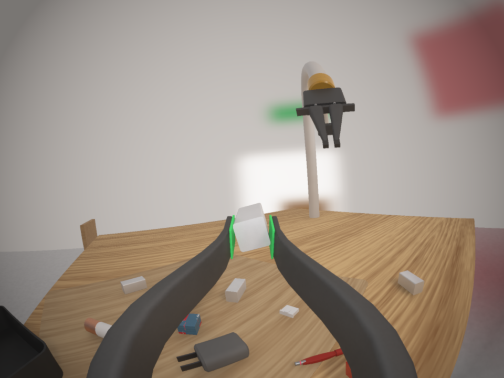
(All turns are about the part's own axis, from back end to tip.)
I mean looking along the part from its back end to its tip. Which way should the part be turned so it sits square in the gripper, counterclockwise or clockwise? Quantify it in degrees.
clockwise, 16°

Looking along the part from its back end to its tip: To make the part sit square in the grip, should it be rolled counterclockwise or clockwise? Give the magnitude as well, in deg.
clockwise, 16°

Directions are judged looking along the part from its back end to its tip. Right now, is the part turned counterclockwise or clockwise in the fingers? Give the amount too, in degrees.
counterclockwise, 16°

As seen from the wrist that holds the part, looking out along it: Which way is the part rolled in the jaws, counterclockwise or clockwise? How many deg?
counterclockwise, 16°
